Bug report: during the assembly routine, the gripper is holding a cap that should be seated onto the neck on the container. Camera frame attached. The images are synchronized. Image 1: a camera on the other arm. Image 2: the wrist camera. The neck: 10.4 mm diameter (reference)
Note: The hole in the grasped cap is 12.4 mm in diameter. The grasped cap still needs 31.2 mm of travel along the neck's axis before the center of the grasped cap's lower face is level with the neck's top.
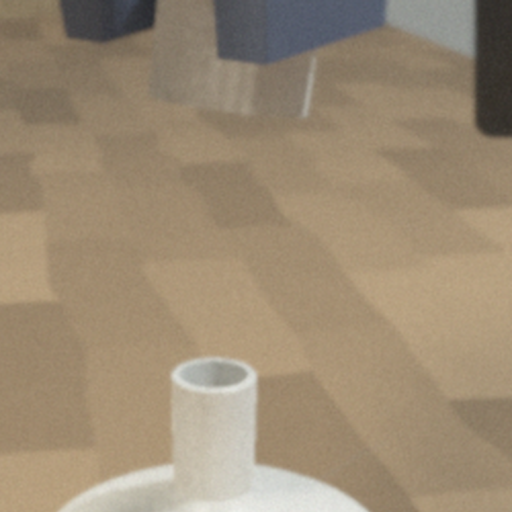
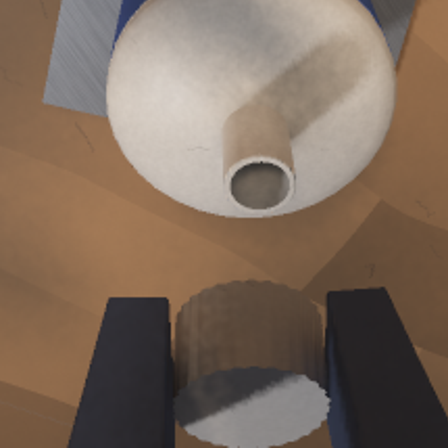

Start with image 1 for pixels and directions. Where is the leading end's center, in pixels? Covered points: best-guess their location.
[227, 105]

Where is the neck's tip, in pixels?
[213, 374]

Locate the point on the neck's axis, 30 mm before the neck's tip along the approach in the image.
[215, 112]

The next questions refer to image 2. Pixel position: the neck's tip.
[259, 186]

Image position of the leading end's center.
[248, 325]

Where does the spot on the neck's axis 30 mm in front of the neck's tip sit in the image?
[272, 322]

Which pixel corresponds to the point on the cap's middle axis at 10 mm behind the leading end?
[250, 392]

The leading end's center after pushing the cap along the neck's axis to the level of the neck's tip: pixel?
[240, 181]

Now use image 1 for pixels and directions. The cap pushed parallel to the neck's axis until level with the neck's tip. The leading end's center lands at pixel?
[224, 382]

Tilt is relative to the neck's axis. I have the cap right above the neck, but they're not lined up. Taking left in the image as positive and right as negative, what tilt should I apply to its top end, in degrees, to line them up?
7°

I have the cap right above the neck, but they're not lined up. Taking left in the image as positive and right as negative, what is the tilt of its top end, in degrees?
-7°

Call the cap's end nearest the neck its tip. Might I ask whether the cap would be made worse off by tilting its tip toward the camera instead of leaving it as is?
Yes

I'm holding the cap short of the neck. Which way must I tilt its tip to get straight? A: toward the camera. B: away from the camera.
B

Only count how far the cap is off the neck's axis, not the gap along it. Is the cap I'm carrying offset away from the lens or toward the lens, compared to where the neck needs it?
It's offset toward the lens.

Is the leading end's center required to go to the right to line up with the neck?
No

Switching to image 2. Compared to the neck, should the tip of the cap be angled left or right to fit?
Left.

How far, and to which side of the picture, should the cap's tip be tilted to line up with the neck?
2° to the left
